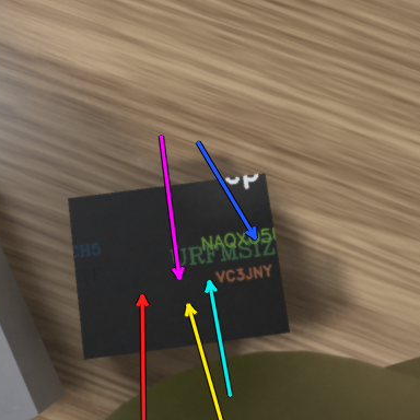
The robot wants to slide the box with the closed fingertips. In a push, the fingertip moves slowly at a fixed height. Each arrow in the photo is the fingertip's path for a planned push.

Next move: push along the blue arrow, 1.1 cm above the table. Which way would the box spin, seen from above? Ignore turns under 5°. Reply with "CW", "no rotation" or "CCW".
CW
